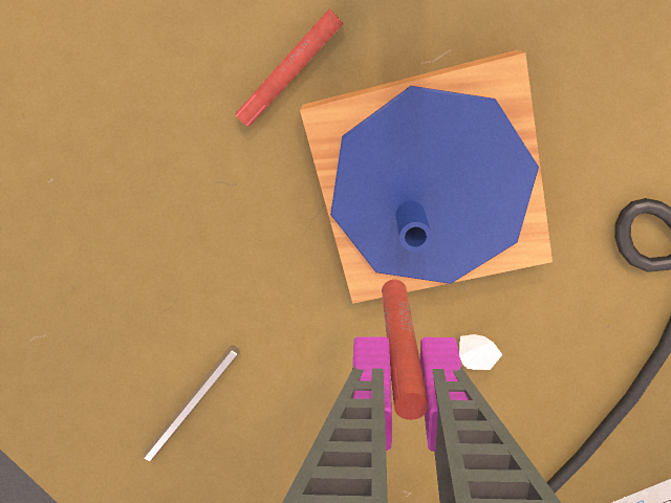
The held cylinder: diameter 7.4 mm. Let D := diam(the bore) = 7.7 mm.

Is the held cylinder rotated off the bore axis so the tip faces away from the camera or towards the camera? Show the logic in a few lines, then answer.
If it were straight, the held cylinder would be seen about 27° from end-on
It's seen about 29° from end-on
Its back end leans 29 - 27 = 2° away from the camera, so its tip points towards the camera
=> towards
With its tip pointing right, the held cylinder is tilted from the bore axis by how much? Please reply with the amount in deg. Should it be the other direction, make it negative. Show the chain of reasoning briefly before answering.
Tip at [394, 290]
50 mm back along its center line: [409, 398]
If it were straight, that would be at [405, 390]
The difference has a component of 3.0 px right
At about 4.49 px/mm, that's 3.0 / 4.49 = 0.7 mm
Its back end leans asin(0.7 / 50) = 1° that way, so its tip points left
=> -1
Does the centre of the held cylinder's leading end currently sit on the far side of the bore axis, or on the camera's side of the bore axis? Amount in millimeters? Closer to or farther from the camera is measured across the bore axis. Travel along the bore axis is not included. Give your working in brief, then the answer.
Tip at [394, 290], bore at [415, 237]
Gap along the axis ≈ 37.3 mm
Pushed straight in, it lands at [388, 243]
Its miss has a component of 2.1 px away from the camera
Scale that way ≈ 2.6 px/mm
Offset = 2.1 / 2.6 = 0.8 mm
=> 0.8 mm to the far side
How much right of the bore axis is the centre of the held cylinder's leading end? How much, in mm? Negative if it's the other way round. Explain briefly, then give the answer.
Tip at [394, 290], bore at [415, 237]
Gap along the axis ≈ 37.3 mm
Pushed straight in, it lands at [388, 243]
Its miss has a component of 27.6 px left
Scale that way ≈ 2.83 px/mm
Offset = 27.6 / 2.83 = 9.8 mm
=> -9.8
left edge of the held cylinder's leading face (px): [381, 292]
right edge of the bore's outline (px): [426, 235]
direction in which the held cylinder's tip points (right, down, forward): [0.02, -0.42, 0.91]
